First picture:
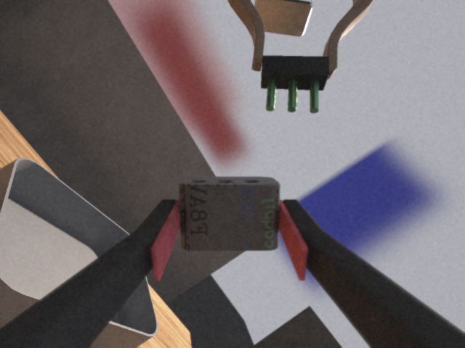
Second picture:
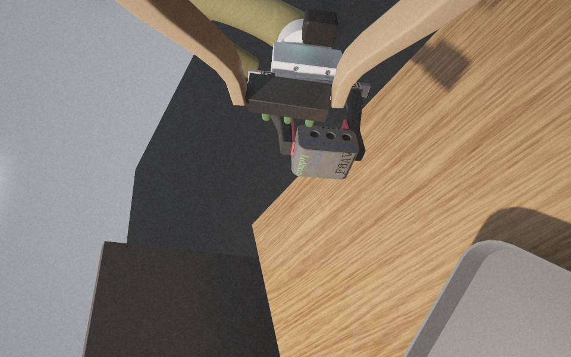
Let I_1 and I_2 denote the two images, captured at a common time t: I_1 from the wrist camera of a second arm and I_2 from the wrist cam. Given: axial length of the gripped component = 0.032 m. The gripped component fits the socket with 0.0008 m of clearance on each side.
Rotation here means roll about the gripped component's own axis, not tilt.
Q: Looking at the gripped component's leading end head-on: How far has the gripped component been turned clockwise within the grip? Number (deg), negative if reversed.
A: -7
